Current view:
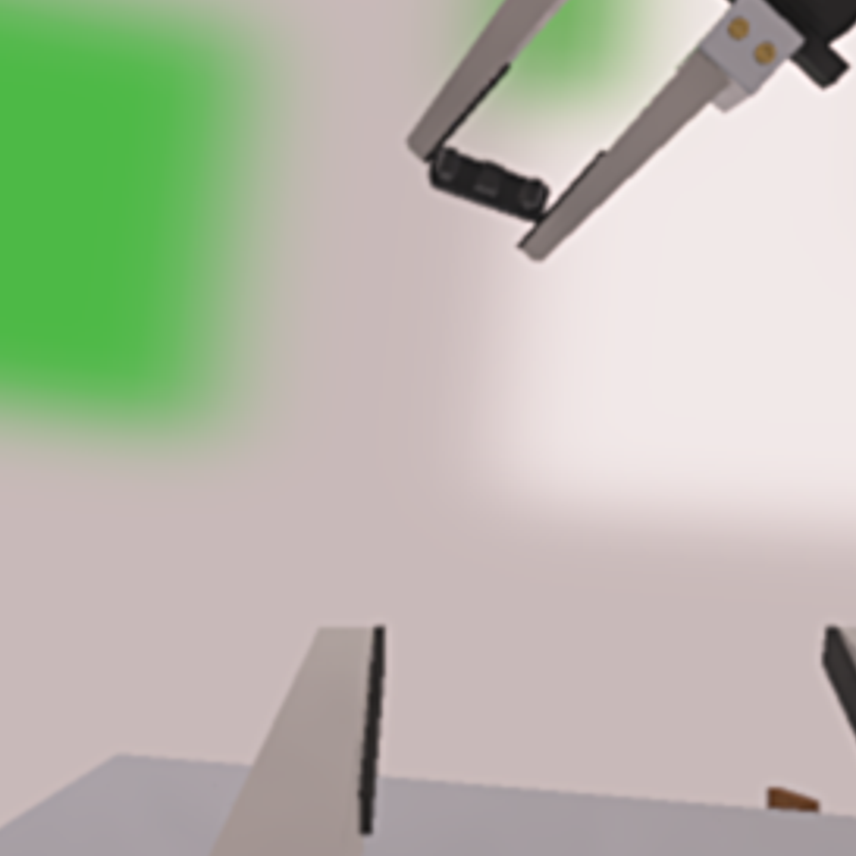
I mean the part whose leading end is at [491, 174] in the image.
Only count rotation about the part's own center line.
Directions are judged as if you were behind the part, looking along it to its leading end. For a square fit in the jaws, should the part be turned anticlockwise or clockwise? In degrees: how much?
22.3° anticlockwise
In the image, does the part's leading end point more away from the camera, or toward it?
toward
